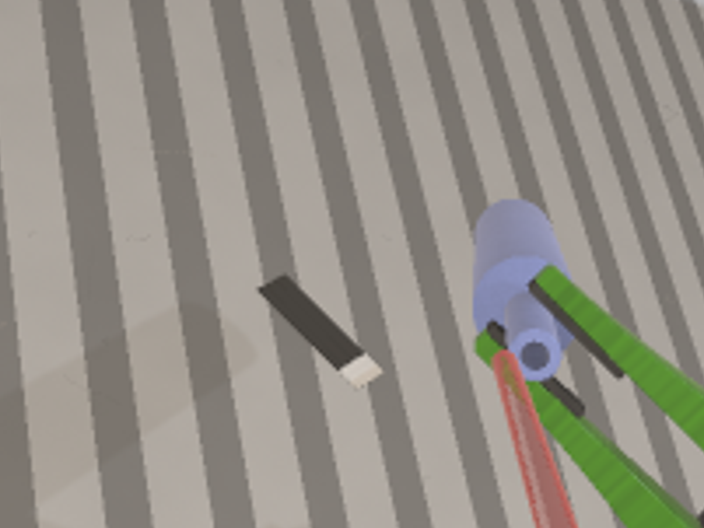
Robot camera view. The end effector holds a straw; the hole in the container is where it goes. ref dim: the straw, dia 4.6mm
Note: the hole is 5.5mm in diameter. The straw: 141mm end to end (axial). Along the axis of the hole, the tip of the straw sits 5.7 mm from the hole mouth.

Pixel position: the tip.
x=504, y=362
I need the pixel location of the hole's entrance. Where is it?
x=535, y=356
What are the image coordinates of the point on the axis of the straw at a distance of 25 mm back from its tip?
x=517, y=402
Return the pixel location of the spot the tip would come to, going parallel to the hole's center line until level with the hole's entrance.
x=504, y=353
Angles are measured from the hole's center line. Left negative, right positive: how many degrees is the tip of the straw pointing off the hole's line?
-4°
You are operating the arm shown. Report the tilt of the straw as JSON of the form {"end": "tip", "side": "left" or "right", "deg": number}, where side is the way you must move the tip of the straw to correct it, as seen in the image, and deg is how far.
{"end": "tip", "side": "right", "deg": 4}
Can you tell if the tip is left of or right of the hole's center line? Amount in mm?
Left, 6 mm
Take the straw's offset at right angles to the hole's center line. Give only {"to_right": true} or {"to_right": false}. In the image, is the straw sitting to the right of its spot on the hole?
{"to_right": false}
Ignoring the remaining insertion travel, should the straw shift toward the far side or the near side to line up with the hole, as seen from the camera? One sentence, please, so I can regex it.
It should shift toward the far side.
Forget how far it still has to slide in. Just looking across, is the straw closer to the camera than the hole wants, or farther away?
closer
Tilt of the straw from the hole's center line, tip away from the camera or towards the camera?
Away
